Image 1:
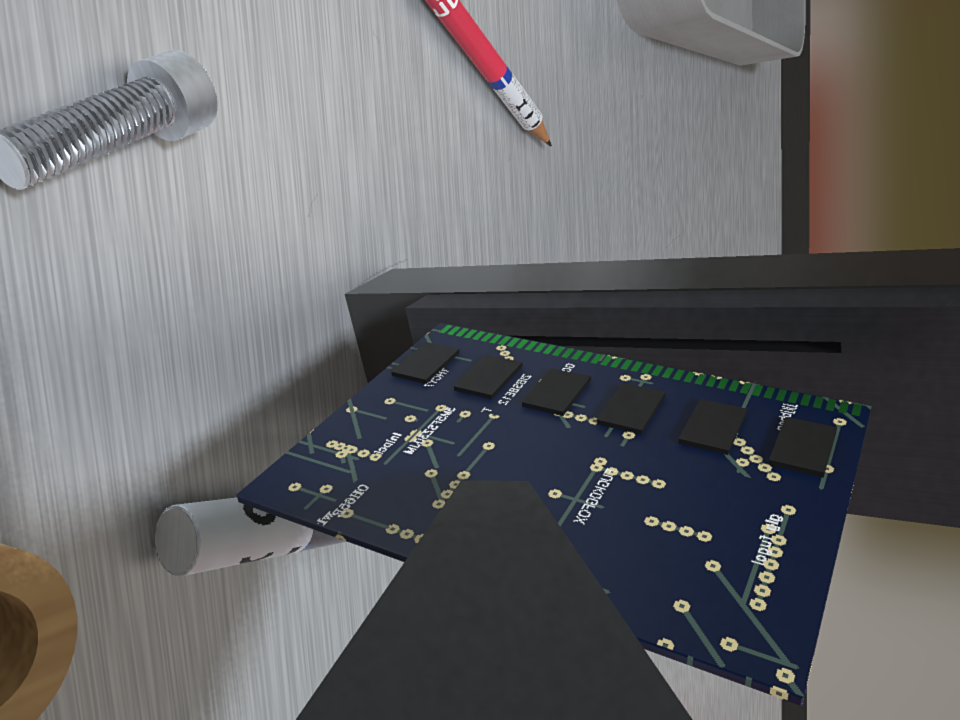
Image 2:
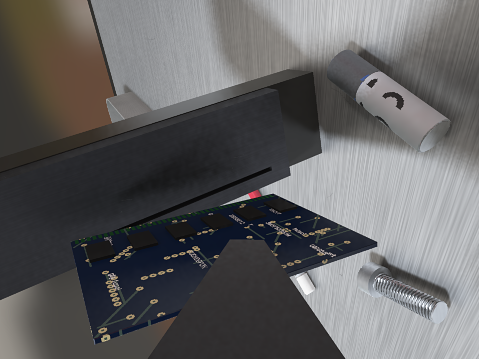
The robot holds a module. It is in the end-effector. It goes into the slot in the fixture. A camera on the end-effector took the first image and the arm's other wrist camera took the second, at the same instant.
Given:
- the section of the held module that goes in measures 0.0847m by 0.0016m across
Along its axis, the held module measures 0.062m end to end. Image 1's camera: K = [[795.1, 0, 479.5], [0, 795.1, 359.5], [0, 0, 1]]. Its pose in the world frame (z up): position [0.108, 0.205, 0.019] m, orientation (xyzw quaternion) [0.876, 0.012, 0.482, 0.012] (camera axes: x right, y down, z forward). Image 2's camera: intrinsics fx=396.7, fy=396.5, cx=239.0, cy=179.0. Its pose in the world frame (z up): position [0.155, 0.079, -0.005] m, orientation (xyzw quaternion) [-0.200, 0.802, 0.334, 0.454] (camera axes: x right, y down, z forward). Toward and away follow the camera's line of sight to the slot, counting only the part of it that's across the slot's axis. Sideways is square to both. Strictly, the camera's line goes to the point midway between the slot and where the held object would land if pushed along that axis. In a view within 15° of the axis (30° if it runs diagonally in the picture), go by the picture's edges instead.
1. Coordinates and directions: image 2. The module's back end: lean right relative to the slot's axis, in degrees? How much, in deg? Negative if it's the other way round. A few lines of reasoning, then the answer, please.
Leading end at (183, 216)
30 mm back along its center line: (212, 242)
If it were straight, that would be at (214, 249)
The difference has a component of 1.8 px left
At about 2.78 px/mm, that's 1.8 / 2.78 = 0.6 mm
Its back end leans asin(0.6 / 30) = 1° that way, so its leading end points right
Answer: -1

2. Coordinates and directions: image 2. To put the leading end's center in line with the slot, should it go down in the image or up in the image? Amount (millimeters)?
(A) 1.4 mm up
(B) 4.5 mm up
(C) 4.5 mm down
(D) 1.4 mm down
A

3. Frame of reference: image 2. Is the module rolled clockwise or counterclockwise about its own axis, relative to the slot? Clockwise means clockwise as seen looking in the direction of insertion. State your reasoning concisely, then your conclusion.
Across its leading end, its midline runs from (76, 241) to (269, 195)
Matched to the slot, that would run from (82, 259) to (267, 181)
So it's rolled about 10° clockwise
Answer: Clockwise
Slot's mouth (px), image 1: (615, 342)
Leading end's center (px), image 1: (628, 362)
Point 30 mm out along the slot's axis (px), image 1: (552, 406)
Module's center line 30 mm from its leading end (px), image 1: (565, 449)
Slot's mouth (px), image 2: (189, 202)
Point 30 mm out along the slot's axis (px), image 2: (219, 230)
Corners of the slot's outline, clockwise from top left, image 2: (92, 239), (268, 167), (269, 171), (94, 244)
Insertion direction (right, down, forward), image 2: [-0.47, -0.29, 0.83]
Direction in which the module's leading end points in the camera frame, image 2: [-0.45, -0.21, 0.87]
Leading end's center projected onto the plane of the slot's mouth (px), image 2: (174, 208)
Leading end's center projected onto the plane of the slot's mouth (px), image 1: (646, 343)

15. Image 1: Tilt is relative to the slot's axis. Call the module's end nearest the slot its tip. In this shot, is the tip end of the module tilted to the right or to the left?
It's tilted to the left.

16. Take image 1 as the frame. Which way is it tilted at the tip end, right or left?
left
